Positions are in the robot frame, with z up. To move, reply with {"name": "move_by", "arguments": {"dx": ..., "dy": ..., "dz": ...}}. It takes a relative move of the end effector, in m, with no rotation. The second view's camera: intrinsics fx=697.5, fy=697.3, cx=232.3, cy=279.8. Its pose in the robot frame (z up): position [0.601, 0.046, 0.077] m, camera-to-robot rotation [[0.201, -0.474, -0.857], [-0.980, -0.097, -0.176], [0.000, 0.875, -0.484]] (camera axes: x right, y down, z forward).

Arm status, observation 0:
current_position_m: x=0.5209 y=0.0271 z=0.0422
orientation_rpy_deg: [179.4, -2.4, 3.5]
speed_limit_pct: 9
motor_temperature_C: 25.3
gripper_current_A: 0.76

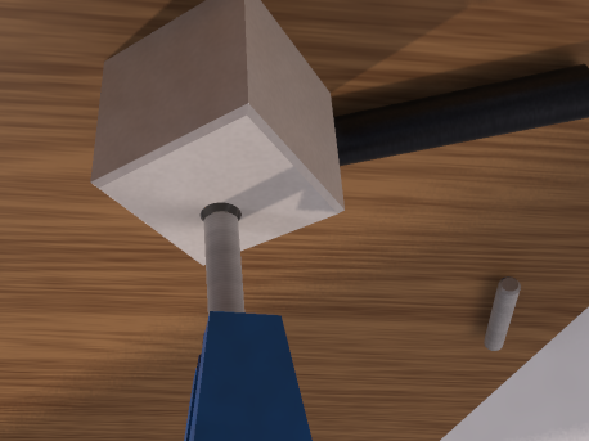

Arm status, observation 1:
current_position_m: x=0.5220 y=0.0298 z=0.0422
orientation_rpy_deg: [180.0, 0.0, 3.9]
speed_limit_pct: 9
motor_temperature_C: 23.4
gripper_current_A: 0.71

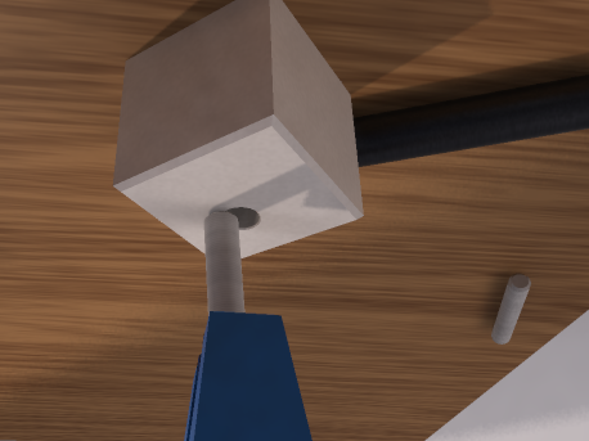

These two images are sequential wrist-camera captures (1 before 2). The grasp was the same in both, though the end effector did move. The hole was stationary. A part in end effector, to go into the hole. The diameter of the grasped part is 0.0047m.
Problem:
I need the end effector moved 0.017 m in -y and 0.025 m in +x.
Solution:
{"name": "move_by", "arguments": {"dx": 0.0250, "dy": -0.0170, "dz": 0.0000}}

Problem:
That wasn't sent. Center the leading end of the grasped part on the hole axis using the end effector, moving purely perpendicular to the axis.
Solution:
{"name": "move_by", "arguments": {"dx": -0.0001, "dy": -0.0028, "dz": 0.0000}}
